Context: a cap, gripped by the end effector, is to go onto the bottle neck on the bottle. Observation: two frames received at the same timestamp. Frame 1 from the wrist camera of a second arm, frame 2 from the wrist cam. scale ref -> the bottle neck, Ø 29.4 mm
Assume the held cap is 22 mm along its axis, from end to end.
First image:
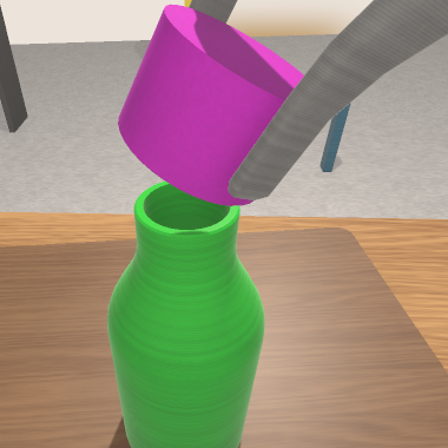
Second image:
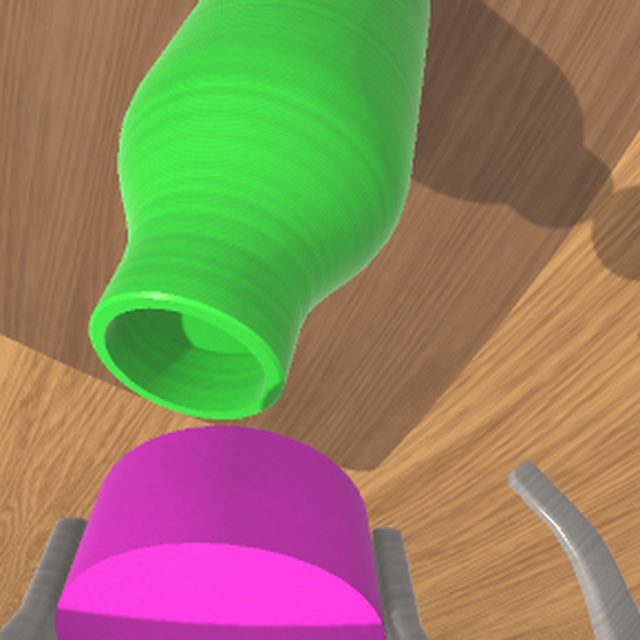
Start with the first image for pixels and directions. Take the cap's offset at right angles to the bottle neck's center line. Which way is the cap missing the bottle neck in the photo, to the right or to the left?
It's missing it to the right.
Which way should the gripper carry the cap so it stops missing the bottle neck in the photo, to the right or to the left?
It should carry it to the left.
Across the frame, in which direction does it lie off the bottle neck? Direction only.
right
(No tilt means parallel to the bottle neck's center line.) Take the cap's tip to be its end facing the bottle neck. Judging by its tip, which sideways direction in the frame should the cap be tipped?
Right
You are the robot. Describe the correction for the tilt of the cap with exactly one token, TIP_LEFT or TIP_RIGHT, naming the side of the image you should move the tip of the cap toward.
TIP_RIGHT
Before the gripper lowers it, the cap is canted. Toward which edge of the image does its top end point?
Right
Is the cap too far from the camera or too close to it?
Too close to the camera, by 13.5 mm.
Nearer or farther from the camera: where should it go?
farther
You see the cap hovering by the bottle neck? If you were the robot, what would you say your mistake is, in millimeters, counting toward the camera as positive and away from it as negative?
+13.5 mm
